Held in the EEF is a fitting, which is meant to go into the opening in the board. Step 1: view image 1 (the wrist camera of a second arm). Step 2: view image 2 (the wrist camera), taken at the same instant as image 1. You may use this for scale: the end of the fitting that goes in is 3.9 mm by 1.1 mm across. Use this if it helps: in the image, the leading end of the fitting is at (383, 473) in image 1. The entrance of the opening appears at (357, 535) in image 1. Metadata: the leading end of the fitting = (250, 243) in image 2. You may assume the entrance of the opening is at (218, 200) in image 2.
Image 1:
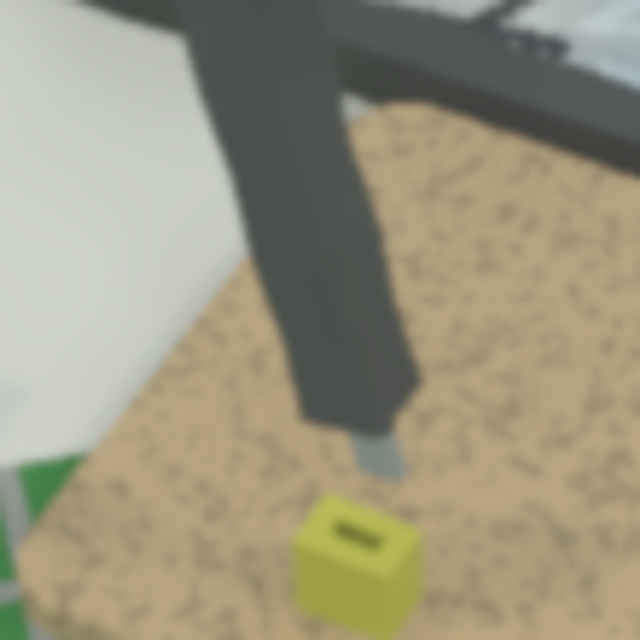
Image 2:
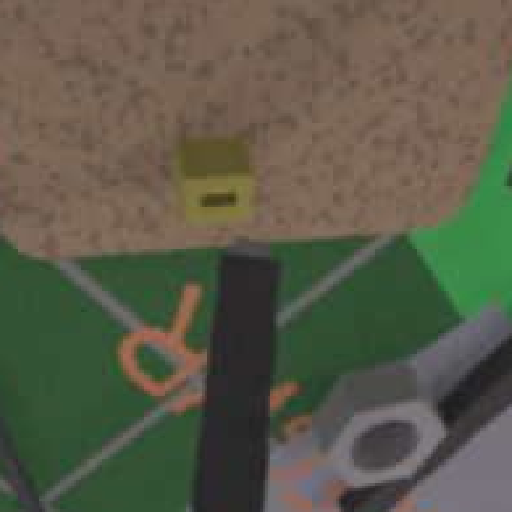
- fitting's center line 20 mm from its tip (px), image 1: (322, 267)
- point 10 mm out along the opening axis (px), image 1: (355, 448)
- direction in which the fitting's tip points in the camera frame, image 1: [0.20, 0.66, 0.72]
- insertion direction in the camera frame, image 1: [-0.02, 0.59, 0.80]
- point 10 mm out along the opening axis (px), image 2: (232, 252)
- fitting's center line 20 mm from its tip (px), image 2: (240, 361)
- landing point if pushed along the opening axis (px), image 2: (238, 199)
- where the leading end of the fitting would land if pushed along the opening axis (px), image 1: (384, 546)

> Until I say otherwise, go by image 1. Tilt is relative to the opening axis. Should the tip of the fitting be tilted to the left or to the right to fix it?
The tip should be tilted to the left.

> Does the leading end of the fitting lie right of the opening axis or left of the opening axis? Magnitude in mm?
2.2 mm right

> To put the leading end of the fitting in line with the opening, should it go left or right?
left

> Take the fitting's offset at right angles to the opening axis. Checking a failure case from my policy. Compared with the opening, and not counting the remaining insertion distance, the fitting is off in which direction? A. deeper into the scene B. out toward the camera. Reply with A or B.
B

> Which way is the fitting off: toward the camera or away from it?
Toward the camera, 1.2 mm.

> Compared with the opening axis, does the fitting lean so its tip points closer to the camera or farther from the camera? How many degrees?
7° closer
